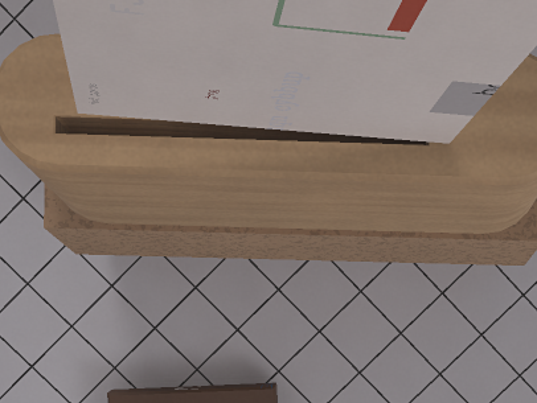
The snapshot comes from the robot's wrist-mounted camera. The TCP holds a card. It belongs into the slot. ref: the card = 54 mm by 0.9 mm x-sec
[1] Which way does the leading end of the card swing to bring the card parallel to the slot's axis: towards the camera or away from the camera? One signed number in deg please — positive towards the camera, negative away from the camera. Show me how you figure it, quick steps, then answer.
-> Leading end at (270, 126)
30 mm back along its center line: (293, 53)
If it were straight, that would be at (252, 49)
The difference has a component of 12.9 px towards the camera
At about 8.32 px/mm, that's 12.9 / 8.32 = 1.6 mm
Its rear end leans asin(1.6 / 30) = 3° that way, so its leading end points away from the camera
=> +3
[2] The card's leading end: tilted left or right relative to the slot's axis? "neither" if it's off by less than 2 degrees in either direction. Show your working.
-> Leading end at (270, 126)
30 mm back along its center line: (293, 53)
If it were straight, that would be at (252, 49)
The difference has a component of 39.3 px right
At about 8.3 px/mm, that's 39.3 / 8.3 = 4.7 mm
Its rear end leans asin(4.7 / 30) = 9° that way, so its leading end points left
=> left
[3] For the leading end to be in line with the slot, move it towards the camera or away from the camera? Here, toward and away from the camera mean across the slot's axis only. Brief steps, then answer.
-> Leading end at (270, 126), slot at (243, 130)
Gap along the axis ≈ 4.6 mm
Pushed straight in, it lands at (272, 135)
Its miss has a component of 12.0 px towards the camera
Scale that way ≈ 6.68 px/mm
Offset = 12.0 / 6.68 = 1.8 mm
=> away
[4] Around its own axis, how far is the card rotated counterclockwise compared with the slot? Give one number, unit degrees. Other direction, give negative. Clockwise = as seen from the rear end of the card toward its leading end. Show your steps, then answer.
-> Across its leading end, its midline runs from (88, 111) to (440, 140)
Matched to the slot, that would run from (88, 111) to (440, 140)
So it's rolled about 0°
=> 0
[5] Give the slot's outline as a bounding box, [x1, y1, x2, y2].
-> [54, 116, 428, 144]
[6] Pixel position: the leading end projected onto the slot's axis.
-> (240, 120)
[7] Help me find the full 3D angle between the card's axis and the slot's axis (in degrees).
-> 10
